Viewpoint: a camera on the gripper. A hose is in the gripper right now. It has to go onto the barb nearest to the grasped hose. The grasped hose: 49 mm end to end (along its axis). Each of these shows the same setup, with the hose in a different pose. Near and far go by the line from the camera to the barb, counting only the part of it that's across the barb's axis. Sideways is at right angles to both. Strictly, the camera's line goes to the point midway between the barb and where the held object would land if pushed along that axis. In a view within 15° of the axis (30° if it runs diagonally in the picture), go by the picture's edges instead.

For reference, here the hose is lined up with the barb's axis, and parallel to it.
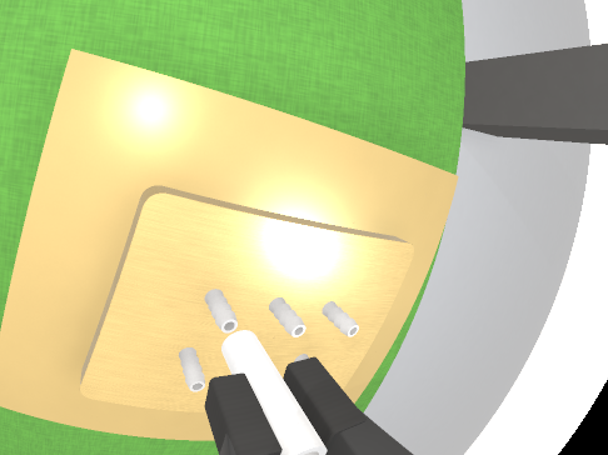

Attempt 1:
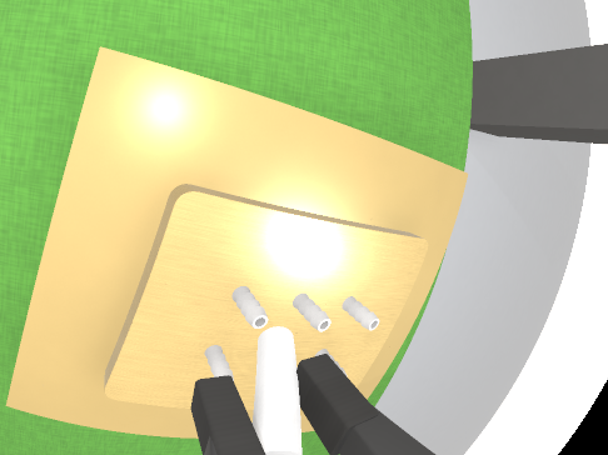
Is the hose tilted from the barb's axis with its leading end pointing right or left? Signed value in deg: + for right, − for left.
18
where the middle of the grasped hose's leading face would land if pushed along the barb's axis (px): [263, 322]
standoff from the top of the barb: 11.1 mm

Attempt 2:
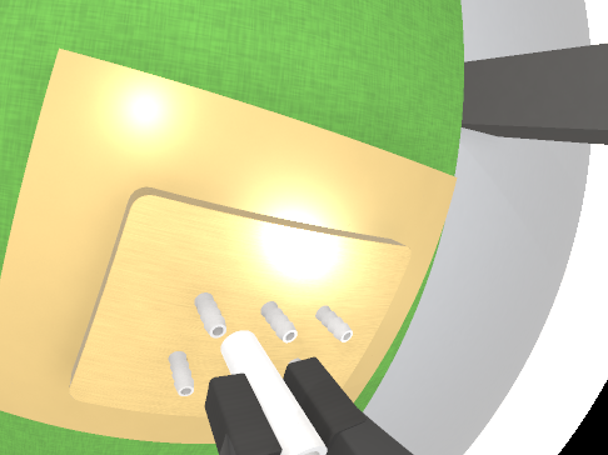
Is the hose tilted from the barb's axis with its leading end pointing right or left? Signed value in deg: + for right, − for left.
0
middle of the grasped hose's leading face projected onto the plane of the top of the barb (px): [230, 329]
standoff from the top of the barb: 8.8 mm

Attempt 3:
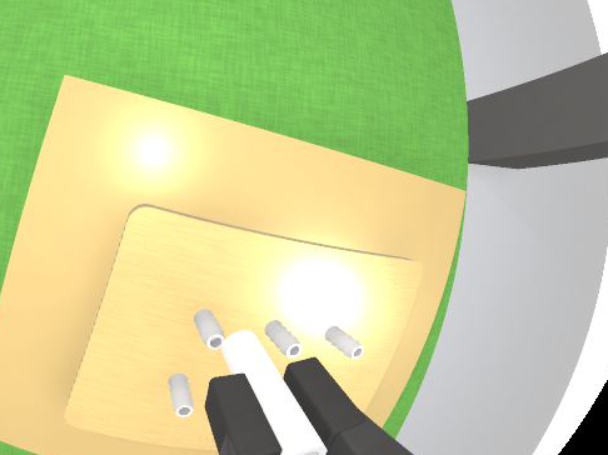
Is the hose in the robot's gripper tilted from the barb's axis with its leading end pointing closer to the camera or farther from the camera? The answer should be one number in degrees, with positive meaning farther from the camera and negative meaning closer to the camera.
-11
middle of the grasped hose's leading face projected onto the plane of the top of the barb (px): [236, 340]
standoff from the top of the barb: 2.9 mm

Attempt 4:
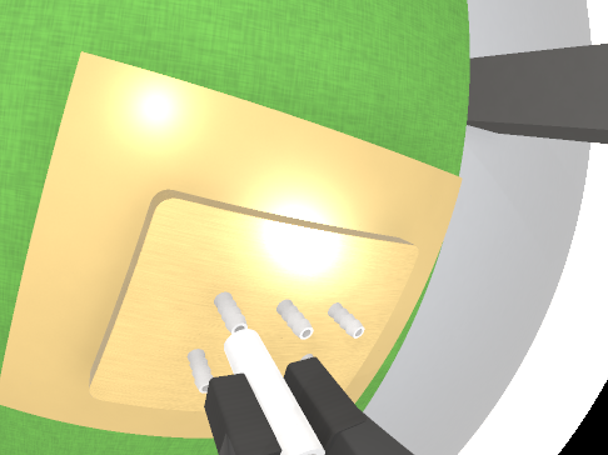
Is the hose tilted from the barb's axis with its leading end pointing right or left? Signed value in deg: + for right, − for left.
1
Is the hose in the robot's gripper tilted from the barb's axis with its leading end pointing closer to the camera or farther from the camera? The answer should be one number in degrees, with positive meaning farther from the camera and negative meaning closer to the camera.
1
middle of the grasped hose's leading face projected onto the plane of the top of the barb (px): [232, 324]
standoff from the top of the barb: 10.4 mm

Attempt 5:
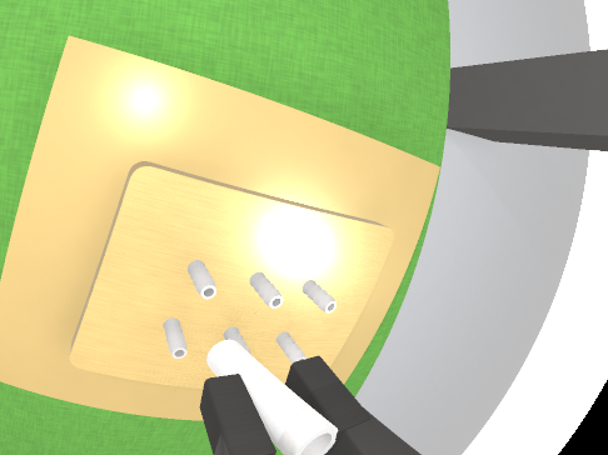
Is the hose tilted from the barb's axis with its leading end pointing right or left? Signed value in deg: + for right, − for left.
-11
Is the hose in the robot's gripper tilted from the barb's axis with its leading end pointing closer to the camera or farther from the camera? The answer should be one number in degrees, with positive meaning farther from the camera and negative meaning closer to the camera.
5
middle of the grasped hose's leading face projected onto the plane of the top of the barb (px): [205, 315]
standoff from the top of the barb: 24.7 mm

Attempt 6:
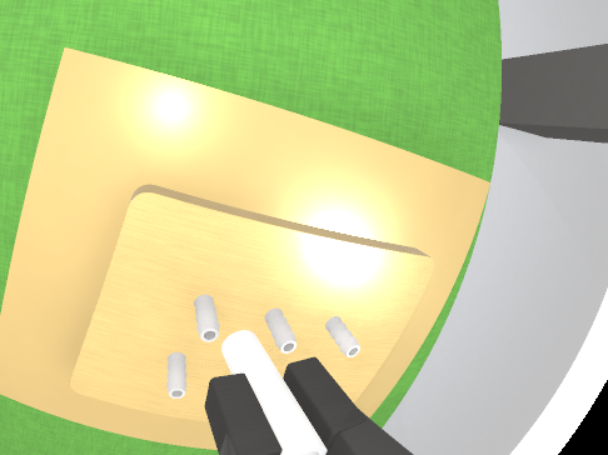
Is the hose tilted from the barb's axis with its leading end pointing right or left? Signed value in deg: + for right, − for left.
-8
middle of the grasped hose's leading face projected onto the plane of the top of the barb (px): [236, 335]
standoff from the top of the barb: 4.6 mm

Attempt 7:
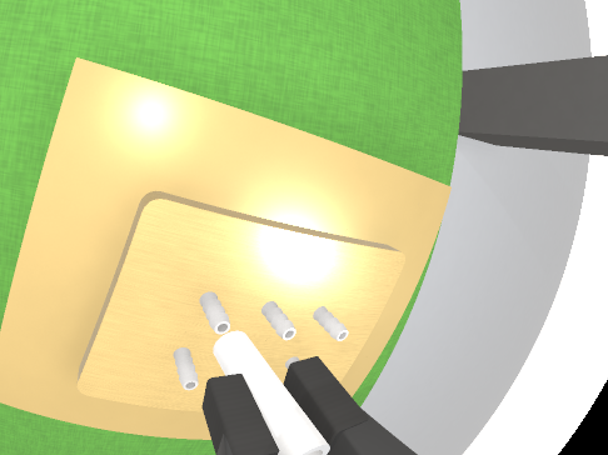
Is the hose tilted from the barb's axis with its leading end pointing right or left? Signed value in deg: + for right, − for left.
-4
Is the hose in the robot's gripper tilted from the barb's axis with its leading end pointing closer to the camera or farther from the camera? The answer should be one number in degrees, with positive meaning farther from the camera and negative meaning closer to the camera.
-3
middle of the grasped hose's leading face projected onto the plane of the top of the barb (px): [217, 319]
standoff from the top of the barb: 15.4 mm
